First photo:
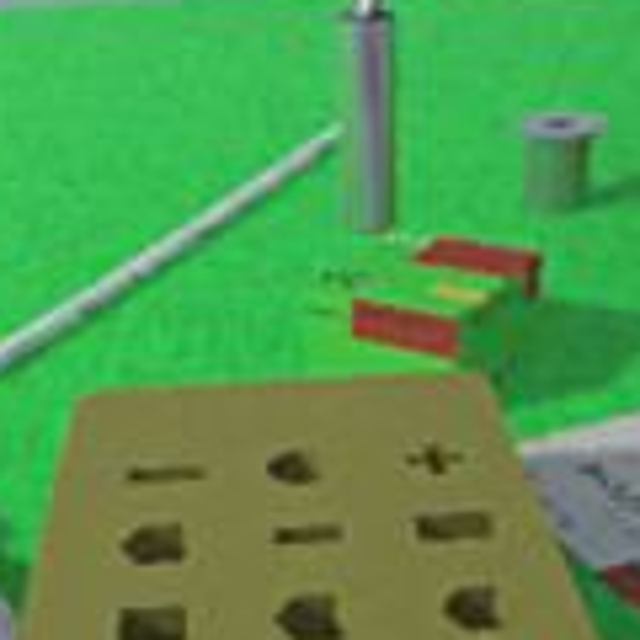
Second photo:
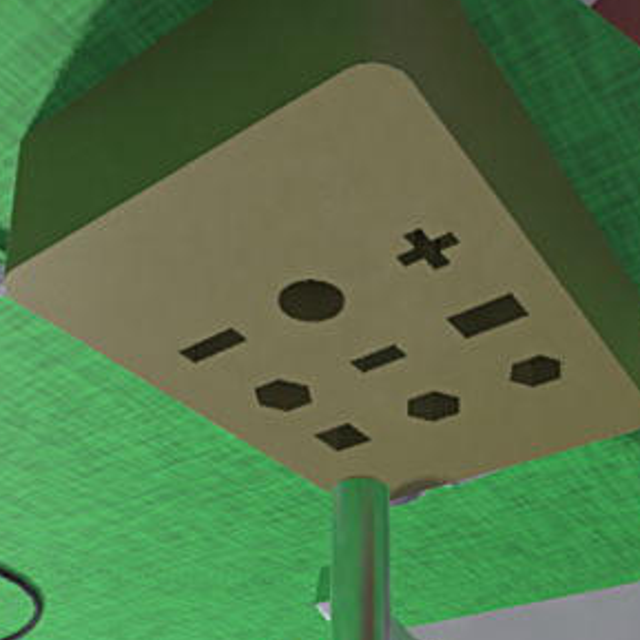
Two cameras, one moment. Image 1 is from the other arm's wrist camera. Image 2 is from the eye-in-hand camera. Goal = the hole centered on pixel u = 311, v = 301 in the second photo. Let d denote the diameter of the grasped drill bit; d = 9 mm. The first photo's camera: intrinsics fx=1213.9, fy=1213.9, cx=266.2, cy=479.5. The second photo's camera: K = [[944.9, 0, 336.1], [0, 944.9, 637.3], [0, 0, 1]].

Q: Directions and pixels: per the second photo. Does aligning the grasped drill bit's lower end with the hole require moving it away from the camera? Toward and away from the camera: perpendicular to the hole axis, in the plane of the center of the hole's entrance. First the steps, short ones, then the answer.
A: The second photo: leading end at x=360, y=486, hole at x=311, y=301
The first photo: leading end at x=368, y=227, hole at x=301, y=466
Let g be the gap along the axis, d the offset away from the second photo's camera, and s the offset to the right in the second photo
s ≈ 7.9 mm
In the second photo it looks 26.5 mm out along the axis: 0.81 g + 0.59 d - 0.02 s = 26.5
In the first photo it looks 37.4 mm out along the axis: 0.87 g - 0.41 d - 0.27 s = 37.4
Solving: g = 40.5 mm, d = -10.4 mm
=> yes

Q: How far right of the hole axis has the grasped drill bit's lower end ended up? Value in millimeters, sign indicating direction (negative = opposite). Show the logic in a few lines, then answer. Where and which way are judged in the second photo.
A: Leading end at x=360, y=486, hole at x=311, y=301
Gap along the axis ≈ 40.6 mm
Pushed straight in, it lands at x=358, y=262
Its miss has a component of 46.5 px right
Scale that way ≈ 5.86 px/mm
Offset = 46.5 / 5.86 = 7.9 mm
=> +7.9
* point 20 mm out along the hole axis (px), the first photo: x=296, y=361
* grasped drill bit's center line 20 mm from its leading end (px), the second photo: x=360, y=610
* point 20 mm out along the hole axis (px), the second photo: x=310, y=402
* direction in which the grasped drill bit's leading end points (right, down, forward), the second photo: [0.00, -0.96, 0.29]
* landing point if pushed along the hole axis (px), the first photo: x=371, y=451
